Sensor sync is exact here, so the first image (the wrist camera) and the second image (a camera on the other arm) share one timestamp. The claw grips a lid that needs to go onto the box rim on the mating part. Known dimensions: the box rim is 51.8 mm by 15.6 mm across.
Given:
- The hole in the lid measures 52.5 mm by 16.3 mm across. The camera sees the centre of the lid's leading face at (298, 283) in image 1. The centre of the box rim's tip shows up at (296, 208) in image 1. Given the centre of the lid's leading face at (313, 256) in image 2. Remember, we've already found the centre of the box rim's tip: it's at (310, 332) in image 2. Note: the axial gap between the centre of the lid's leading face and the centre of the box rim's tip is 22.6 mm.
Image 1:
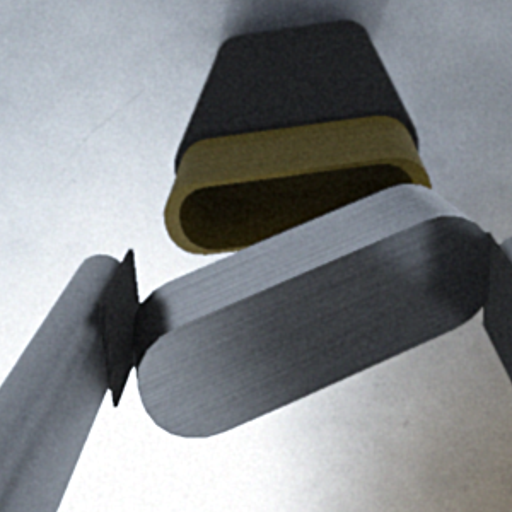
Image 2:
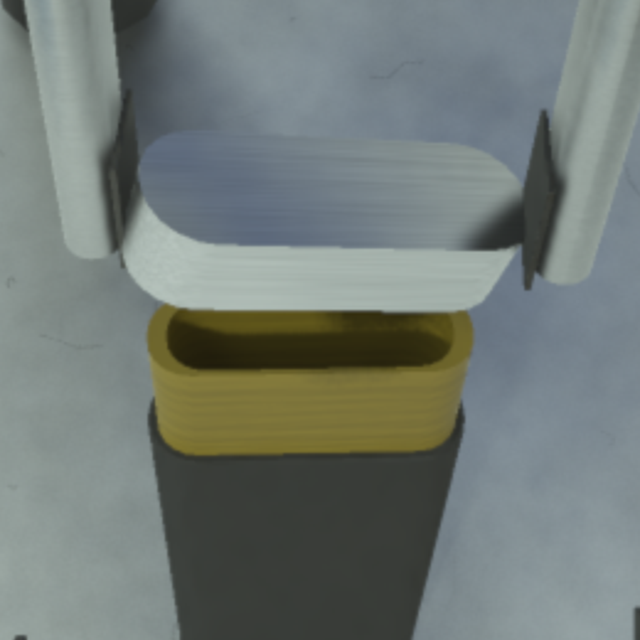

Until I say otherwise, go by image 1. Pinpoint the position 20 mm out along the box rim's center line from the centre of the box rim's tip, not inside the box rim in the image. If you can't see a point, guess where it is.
(297, 261)
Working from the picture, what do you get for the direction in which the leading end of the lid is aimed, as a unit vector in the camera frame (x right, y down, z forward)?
[-0.23, -0.27, 0.93]
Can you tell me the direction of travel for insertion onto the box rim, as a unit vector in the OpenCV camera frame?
[0.02, -0.34, 0.94]
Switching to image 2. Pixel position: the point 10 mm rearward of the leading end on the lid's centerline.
(334, 210)
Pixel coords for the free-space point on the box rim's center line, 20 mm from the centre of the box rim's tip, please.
(314, 253)
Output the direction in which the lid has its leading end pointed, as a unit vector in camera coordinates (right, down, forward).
[-0.26, 0.52, 0.81]
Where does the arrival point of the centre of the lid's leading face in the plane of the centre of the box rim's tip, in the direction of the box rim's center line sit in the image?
(309, 346)
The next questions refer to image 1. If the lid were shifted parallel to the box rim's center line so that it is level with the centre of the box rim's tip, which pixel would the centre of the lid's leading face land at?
(297, 220)
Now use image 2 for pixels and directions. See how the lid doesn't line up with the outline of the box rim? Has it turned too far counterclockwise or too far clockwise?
counterclockwise
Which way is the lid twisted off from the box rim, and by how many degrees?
Counterclockwise, 10°
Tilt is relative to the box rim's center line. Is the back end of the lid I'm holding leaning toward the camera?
No.
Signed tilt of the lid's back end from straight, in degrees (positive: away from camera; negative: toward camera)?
+3°
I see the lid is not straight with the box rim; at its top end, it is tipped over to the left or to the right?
It is tipped to the right.
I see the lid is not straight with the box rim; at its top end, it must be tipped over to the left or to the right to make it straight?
It must be tipped to the left.
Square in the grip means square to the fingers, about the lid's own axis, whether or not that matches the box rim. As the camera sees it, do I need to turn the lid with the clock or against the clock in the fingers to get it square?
with
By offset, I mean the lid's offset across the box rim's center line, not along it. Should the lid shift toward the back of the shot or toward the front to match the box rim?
Toward the back
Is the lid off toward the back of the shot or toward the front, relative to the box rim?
Toward the front
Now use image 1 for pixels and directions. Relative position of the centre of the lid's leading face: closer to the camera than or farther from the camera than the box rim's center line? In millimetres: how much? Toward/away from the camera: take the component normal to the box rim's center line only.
Farther, 2.7 mm
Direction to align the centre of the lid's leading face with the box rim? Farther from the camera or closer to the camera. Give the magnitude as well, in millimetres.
Closer, 2.7 mm
